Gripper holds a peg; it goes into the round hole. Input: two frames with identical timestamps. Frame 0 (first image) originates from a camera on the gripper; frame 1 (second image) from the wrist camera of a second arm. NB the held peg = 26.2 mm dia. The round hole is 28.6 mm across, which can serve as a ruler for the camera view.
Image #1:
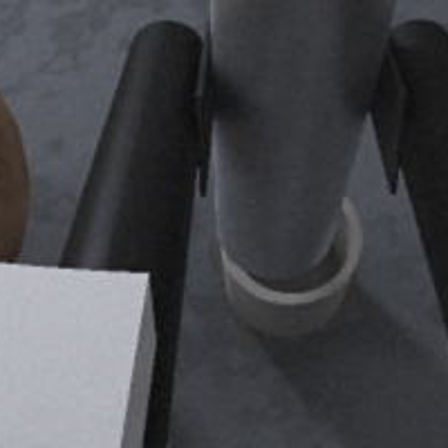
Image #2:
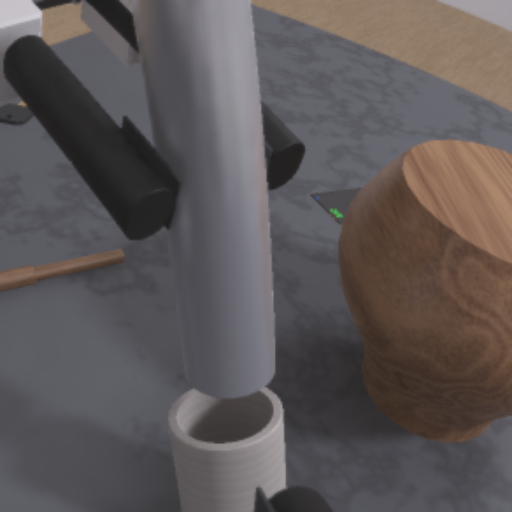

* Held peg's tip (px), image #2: [230, 373]
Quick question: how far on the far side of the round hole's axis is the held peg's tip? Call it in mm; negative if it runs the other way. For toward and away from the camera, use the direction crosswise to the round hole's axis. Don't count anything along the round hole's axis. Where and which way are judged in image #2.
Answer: 3.6
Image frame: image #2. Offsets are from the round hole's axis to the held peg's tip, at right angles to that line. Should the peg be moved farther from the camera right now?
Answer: No
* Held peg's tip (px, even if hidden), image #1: [274, 228]
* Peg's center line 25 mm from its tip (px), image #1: [281, 178]
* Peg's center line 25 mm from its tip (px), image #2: [224, 300]
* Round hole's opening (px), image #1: [292, 236]
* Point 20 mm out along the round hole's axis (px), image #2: [218, 354]
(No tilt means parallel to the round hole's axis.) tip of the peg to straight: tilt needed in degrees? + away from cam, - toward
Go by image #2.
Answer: -5°
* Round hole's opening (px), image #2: [224, 412]
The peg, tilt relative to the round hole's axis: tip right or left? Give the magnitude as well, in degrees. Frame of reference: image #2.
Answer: 1° left
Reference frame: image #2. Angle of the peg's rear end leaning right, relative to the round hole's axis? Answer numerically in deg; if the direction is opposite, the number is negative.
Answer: 1
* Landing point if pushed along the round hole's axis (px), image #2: [233, 403]
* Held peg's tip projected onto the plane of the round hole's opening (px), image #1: [273, 243]
